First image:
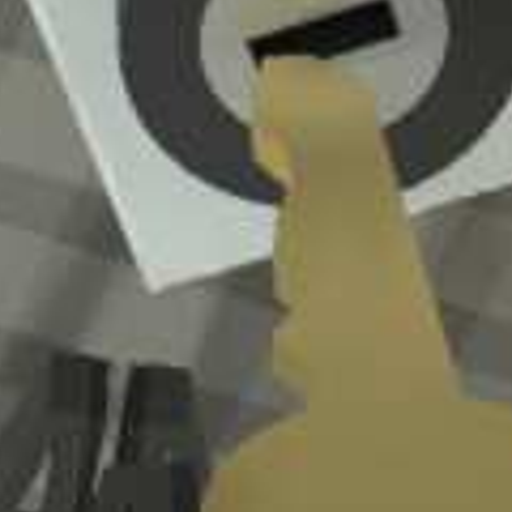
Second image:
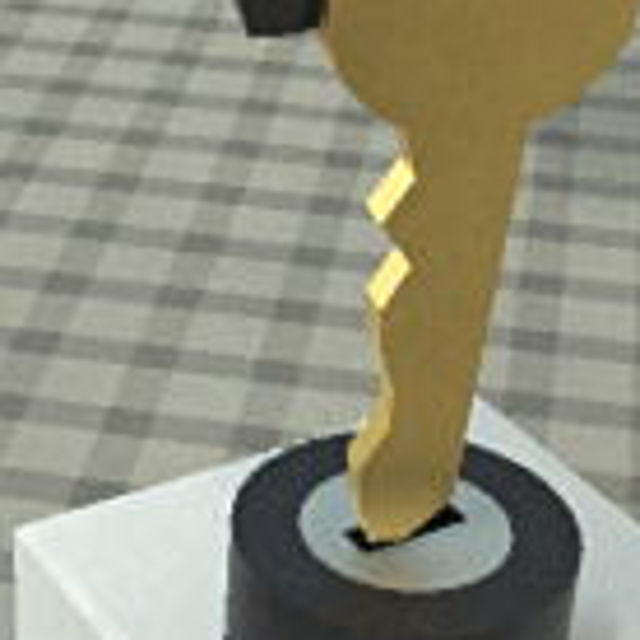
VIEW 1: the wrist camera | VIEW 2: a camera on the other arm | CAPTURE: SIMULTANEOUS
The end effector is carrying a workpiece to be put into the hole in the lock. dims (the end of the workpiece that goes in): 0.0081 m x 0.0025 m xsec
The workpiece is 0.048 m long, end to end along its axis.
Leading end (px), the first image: [286, 74]
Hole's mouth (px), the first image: [323, 37]
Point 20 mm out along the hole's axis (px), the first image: [366, 242]
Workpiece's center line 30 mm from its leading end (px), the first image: [379, 434]
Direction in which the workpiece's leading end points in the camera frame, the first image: [-0.09, -0.47, 0.88]
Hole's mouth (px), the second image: [405, 526]
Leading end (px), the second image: [381, 528]
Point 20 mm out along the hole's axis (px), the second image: [434, 260]
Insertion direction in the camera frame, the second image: [-0.01, 0.82, 0.57]
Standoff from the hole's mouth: 1 mm
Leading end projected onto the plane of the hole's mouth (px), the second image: [379, 543]
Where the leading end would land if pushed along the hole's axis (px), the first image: [284, 62]
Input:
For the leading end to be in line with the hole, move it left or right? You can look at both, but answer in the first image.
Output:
Right
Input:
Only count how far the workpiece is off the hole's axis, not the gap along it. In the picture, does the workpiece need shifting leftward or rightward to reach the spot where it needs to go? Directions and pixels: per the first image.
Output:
It needs shifting rightward.
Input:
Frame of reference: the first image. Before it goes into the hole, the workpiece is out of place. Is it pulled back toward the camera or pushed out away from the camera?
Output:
Pushed out
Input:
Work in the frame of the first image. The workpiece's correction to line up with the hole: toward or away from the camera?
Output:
Toward
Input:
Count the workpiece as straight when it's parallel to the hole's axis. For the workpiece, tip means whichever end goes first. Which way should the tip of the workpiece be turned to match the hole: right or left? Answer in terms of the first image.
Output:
Right
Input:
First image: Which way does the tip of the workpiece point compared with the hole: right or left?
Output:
Left
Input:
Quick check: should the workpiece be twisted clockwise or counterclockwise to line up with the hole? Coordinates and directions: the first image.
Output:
counterclockwise
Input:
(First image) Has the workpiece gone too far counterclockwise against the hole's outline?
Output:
No
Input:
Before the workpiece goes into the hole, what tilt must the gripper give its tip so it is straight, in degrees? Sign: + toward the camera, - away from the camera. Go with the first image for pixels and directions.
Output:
-3°
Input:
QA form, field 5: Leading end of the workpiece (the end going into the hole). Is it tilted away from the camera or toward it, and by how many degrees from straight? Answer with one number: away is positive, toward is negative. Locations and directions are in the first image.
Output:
-3°
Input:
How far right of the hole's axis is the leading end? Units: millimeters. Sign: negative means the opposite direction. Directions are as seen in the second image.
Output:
-2
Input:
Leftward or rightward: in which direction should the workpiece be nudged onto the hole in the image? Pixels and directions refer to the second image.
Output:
Rightward
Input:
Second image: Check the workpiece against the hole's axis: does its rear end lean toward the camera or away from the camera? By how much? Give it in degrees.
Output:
Toward, 1°
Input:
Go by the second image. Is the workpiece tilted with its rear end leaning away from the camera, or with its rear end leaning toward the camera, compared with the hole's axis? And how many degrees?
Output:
Toward, 1°
